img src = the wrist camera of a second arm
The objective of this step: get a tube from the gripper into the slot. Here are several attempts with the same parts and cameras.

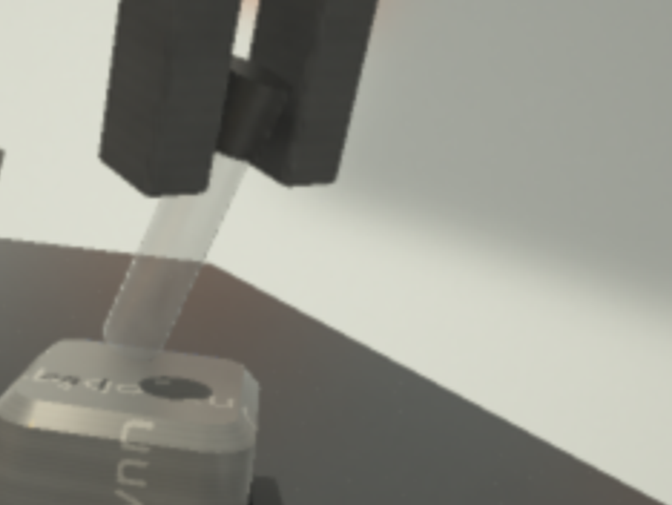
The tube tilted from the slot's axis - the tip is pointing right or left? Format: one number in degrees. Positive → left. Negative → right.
+17
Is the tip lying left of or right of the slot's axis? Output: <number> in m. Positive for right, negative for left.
-0.006
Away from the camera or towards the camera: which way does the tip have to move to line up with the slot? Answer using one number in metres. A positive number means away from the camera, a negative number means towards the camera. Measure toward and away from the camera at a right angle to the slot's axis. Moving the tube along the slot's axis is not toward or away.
-0.012
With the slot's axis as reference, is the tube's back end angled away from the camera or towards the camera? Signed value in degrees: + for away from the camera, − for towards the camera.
-15
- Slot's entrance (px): (175, 388)
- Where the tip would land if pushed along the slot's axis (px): (128, 355)

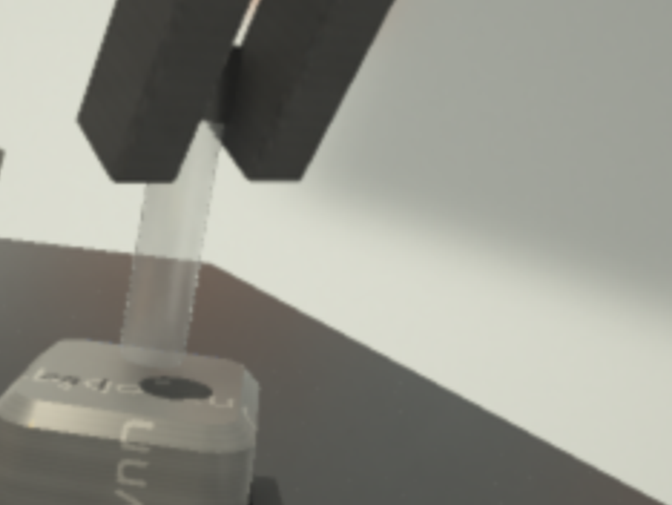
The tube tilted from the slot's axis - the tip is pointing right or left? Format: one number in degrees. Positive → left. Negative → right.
+3
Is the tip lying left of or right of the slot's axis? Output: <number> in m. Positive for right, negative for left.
-0.003
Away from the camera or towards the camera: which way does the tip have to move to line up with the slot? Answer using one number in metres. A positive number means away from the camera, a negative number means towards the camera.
-0.006
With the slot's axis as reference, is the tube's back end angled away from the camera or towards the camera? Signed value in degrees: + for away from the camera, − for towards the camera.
+1
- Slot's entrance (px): (175, 388)
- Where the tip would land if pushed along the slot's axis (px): (149, 372)

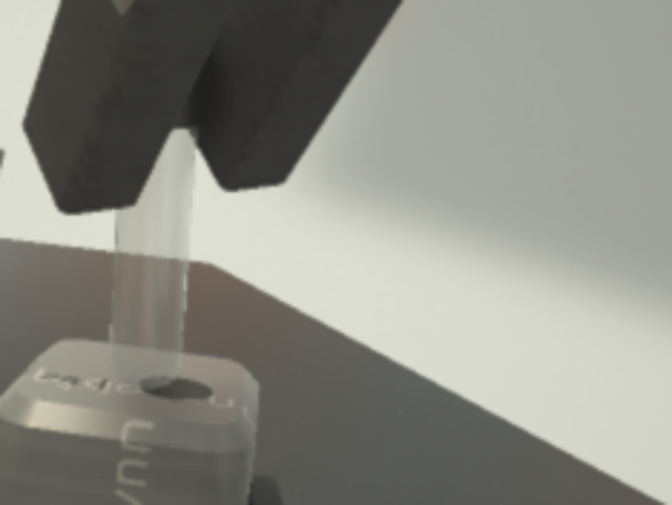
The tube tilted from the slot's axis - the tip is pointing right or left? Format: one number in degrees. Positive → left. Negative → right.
-2
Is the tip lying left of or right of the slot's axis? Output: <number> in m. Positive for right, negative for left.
-0.004
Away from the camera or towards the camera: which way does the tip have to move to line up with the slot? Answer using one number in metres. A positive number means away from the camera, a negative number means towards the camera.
+0.004
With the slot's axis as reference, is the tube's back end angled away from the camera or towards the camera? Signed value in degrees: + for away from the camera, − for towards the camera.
-14
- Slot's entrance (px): (175, 388)
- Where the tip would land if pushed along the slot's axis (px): (142, 395)

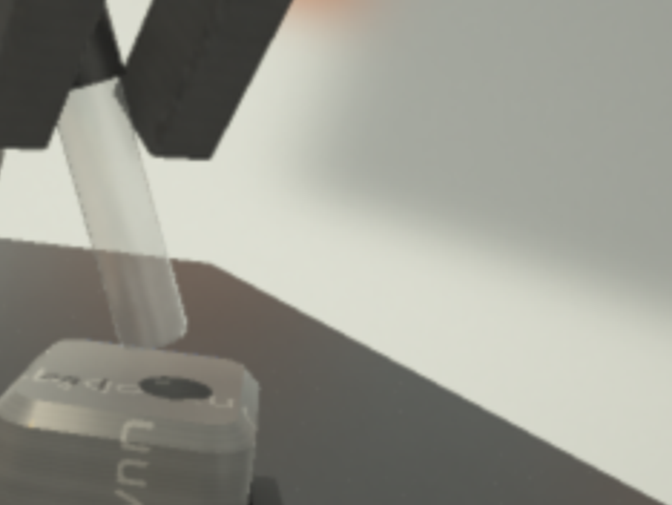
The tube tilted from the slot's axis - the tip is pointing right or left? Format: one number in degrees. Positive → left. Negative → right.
-21
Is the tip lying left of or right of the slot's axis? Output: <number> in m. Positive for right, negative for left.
-0.003
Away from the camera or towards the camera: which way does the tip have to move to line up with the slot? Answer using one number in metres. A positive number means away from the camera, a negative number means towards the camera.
+0.002
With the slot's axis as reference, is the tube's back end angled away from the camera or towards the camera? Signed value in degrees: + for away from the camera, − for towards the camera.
-5
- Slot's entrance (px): (175, 388)
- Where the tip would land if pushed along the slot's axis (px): (149, 391)

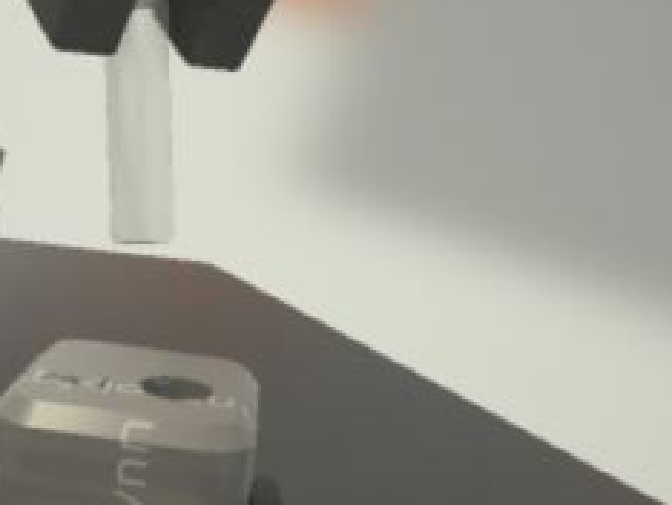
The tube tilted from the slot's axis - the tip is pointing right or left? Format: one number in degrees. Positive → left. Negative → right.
-8
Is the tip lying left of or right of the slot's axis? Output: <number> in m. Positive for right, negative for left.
-0.006
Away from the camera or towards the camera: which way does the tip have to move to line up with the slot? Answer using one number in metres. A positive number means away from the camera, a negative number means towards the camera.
-0.010
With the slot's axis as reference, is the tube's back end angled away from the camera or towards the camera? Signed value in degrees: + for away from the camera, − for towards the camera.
+6
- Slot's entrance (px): (175, 388)
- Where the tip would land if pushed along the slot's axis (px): (130, 361)
